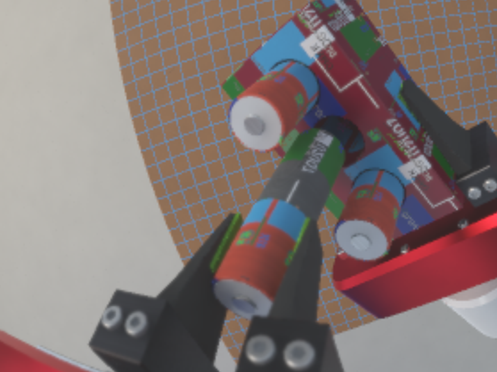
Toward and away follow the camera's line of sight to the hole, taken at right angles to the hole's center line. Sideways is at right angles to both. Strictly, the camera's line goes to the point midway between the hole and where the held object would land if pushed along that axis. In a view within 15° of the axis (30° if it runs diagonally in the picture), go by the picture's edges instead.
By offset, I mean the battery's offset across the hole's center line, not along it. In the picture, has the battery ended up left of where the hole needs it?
Yes
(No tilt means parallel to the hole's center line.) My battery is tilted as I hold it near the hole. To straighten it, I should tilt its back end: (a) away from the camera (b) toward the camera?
b
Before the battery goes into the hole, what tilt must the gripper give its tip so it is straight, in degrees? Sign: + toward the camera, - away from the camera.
-3°
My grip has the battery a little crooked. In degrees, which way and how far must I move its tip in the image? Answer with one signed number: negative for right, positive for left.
-3°
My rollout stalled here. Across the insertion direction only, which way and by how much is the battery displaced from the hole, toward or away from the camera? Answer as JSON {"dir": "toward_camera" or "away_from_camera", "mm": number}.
{"dir": "away_from_camera", "mm": 4.5}
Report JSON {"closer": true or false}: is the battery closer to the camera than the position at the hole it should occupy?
{"closer": false}
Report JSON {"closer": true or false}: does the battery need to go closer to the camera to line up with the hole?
{"closer": true}
